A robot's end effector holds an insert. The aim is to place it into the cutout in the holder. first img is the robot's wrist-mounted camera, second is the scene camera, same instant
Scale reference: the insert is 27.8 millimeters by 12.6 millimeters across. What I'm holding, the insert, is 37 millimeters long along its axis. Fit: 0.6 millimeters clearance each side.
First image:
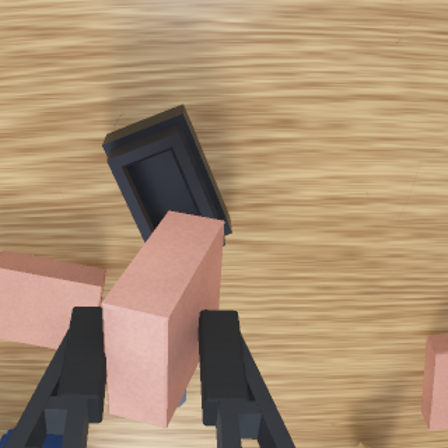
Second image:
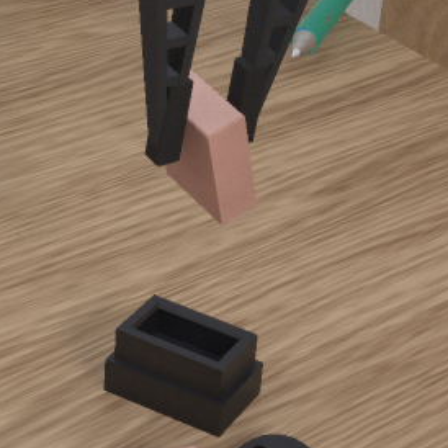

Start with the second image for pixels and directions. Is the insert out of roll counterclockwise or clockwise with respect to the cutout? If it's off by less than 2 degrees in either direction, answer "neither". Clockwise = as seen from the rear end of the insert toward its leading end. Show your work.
Across its leading end, its midline runs from [195, 199] to [227, 180]
Matched to the cutout, that would run from [201, 203] to [221, 177]
So it's rolled about 24° clockwise
Final answer: Clockwise

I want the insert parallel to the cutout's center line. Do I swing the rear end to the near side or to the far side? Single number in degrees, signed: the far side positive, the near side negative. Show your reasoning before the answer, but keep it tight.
If it were straight, the insert would be seen about 59° from end-on
It's seen about 43° from end-on
Its rear end leans 59 - 43 = 16° to the near side, so its leading end points to the far side
Final answer: 16

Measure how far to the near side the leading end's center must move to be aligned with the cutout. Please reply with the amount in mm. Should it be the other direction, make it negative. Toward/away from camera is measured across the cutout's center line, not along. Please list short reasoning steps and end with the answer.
The second image: leading end at [211, 190], cutout at [187, 331]
The first image: leading end at [195, 268], cutout at [167, 203]
Let g be the gap along the axis, d the offset away from the second image's camera, and s the offset to the right in the second image
s ≈ 3.9 mm
In the second image it looks 42.1 mm out along the axis: 0.8 g + 0.59 d = 42.1
In the first image it looks 14.0 mm out along the axis: 0.37 g - 0.76 d + 0.53 s = 14.0
Solving: g = 47.2 mm, d = 7.3 mm
Final answer: 7.3

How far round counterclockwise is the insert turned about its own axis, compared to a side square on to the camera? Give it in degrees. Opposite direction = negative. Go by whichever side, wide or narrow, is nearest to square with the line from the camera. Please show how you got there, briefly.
Across its leading end, its midline runs from [195, 199] to [227, 180]
Square to the camera, that would run from [192, 193] to [231, 187]
So it's rolled about 29° counterclockwise
Final answer: 29

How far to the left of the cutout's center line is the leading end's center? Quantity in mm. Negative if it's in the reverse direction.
-3.9

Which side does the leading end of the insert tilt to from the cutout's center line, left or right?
Right

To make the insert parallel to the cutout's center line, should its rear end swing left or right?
Right
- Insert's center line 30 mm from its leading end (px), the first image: [148, 348]
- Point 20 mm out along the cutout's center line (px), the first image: [165, 232]
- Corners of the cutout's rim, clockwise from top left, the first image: [125, 168], [170, 151], [207, 238], [164, 253]
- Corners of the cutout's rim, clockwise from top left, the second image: [134, 326], [158, 305], [239, 336], [217, 359]
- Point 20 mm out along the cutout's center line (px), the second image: [191, 278]
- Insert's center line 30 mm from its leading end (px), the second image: [199, 118]
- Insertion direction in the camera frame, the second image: [-0.13, 0.85, 0.52]
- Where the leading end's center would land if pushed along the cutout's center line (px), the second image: [201, 318]
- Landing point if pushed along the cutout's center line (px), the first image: [194, 193]
